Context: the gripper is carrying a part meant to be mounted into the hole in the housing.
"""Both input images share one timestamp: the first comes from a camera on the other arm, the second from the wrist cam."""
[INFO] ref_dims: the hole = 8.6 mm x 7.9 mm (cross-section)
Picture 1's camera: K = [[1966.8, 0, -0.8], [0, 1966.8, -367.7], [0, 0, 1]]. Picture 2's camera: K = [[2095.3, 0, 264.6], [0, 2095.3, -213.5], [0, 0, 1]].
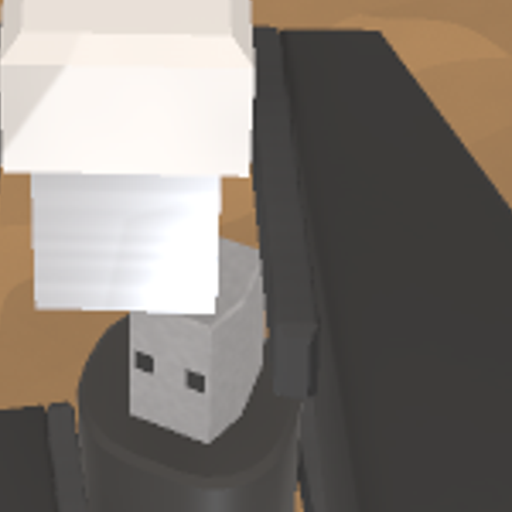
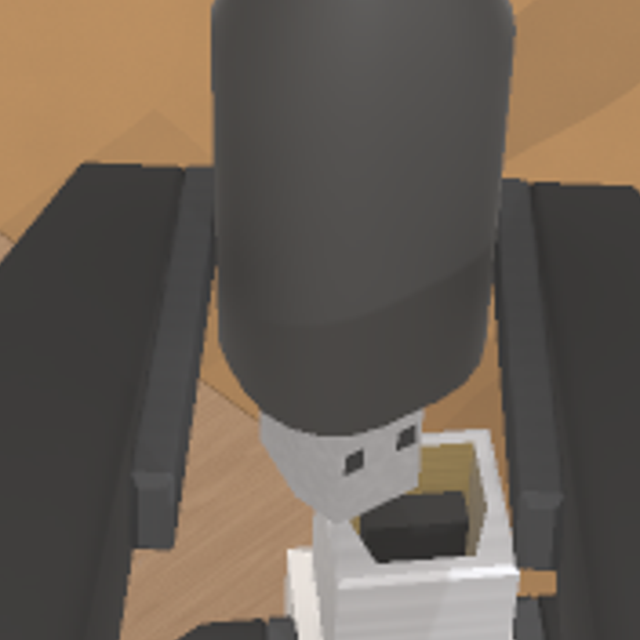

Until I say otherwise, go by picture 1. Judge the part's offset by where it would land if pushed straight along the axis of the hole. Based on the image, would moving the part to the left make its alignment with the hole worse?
No
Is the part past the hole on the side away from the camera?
Yes
